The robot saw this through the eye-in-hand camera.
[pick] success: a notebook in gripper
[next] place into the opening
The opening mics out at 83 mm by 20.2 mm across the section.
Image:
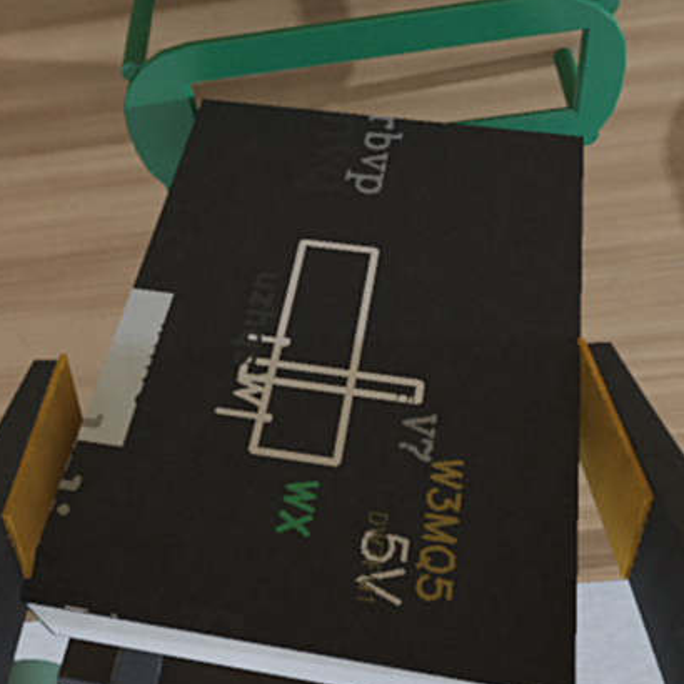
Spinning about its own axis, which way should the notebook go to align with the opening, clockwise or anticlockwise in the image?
It should go anticlockwise.
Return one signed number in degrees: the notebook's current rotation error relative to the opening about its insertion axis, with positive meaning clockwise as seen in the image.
7
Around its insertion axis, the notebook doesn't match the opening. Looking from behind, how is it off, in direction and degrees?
Clockwise by 7°
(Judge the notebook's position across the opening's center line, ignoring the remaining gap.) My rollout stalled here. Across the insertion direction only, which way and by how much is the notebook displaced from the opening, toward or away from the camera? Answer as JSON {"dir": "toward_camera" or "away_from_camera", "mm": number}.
{"dir": "away_from_camera", "mm": 6.4}
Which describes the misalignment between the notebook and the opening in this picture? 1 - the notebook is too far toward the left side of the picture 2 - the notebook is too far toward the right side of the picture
1
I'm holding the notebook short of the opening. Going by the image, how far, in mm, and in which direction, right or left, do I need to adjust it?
0.8 mm, right
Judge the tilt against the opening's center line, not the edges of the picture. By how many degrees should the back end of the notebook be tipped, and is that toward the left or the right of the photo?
12°, toward the right.
